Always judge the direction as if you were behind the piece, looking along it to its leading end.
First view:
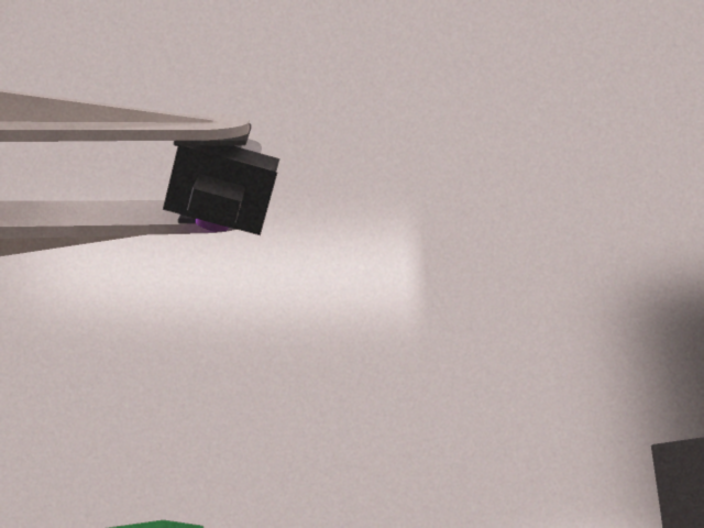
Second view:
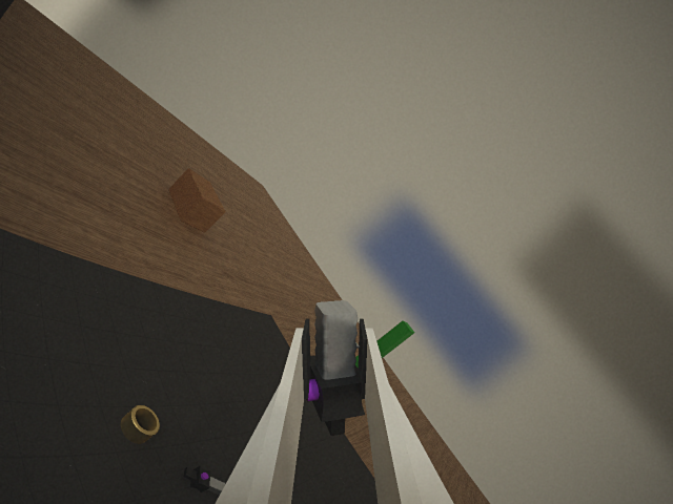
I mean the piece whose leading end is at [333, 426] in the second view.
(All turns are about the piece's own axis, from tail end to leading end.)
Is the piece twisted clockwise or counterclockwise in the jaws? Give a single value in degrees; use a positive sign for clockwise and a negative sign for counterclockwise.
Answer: -16

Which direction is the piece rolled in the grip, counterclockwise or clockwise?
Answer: counterclockwise
